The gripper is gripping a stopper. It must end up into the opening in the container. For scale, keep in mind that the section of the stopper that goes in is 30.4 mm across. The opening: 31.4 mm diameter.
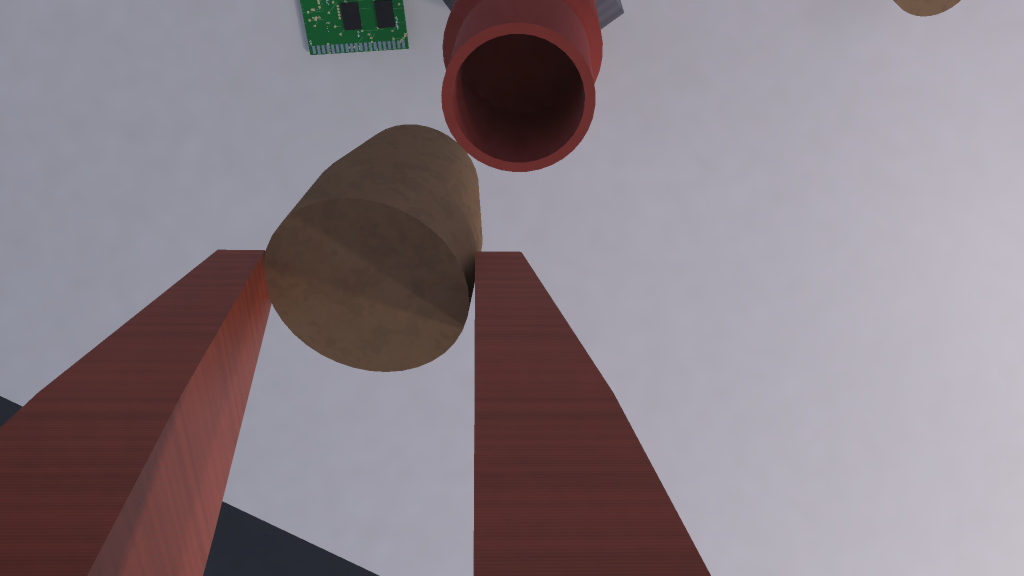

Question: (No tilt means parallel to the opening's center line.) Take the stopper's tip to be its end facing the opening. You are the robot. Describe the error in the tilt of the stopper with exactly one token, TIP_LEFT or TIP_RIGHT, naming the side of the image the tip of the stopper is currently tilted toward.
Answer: TIP_RIGHT

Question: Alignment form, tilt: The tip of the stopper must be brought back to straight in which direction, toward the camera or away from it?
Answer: The tip must be brought back 6° away from the camera.

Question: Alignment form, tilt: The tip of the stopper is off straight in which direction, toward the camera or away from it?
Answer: The tip is off straight by 6° toward the camera.

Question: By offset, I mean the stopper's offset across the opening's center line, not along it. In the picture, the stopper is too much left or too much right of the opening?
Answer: Too much left
